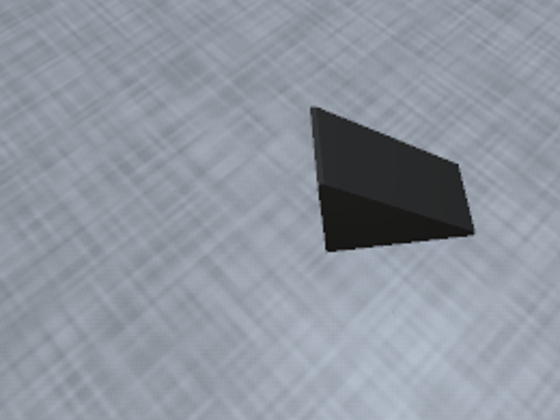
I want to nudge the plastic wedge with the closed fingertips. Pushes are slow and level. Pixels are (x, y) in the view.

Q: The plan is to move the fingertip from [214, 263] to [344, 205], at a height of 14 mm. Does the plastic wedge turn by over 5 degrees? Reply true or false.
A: false
